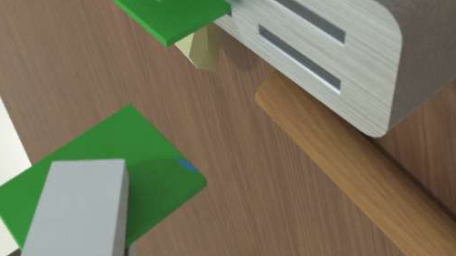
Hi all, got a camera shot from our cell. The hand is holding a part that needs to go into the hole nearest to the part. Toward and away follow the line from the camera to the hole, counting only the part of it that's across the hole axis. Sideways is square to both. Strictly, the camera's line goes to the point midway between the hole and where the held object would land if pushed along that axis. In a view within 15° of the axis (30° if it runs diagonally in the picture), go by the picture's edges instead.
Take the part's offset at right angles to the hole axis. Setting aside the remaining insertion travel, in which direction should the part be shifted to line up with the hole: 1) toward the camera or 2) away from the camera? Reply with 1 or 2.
2
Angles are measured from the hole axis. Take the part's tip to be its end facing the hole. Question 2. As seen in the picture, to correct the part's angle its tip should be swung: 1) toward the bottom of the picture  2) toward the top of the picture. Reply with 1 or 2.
1
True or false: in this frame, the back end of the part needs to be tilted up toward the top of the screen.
True
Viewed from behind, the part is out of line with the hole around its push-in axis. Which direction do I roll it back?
Counterclockwise
